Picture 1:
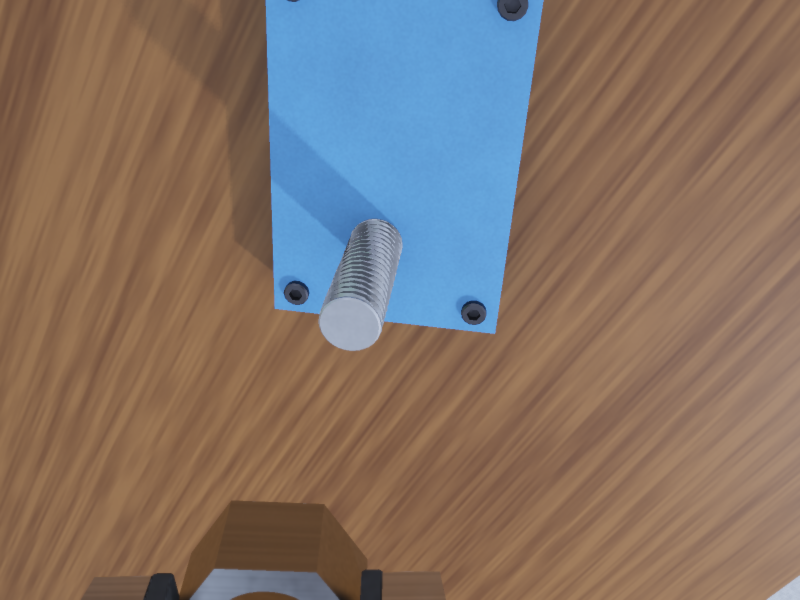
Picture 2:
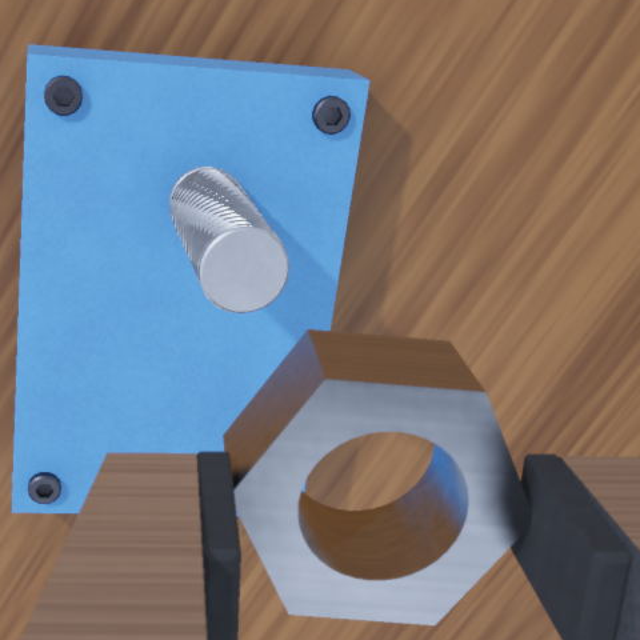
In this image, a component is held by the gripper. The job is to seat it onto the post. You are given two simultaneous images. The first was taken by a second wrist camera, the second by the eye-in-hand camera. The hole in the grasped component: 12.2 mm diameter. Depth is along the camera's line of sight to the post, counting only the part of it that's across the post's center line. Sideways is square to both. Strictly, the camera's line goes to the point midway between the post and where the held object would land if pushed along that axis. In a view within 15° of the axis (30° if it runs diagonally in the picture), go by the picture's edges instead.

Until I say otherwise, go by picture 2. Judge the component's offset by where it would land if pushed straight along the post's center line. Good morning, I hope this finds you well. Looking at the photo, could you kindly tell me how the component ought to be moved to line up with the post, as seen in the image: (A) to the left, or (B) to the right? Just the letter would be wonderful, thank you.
A
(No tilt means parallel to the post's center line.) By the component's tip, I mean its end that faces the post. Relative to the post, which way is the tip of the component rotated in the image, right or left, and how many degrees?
Right, 5 degrees
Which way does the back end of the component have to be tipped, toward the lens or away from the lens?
Away from the lens
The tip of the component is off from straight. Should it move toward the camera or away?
toward
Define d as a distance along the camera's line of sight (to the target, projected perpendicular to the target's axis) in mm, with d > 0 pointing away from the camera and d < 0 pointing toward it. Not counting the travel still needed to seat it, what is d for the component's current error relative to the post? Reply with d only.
-2
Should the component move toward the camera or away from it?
away
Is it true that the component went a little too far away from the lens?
No
